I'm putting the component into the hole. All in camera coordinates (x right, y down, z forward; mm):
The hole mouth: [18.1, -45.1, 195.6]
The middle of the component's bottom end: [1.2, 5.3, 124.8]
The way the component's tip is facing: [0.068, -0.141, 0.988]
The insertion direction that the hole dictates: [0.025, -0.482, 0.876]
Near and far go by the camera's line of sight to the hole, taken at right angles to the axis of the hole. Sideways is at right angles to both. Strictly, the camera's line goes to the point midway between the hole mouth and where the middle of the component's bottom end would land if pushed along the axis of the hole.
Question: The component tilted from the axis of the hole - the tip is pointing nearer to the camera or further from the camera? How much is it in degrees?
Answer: 21° further
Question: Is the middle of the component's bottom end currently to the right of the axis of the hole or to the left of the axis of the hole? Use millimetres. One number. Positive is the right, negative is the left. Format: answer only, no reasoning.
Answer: -15.7
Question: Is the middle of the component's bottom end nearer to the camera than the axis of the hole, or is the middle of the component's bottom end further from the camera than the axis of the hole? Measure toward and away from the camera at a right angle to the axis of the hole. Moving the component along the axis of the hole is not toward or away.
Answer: Further
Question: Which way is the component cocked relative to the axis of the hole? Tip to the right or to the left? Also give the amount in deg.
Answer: 1° right
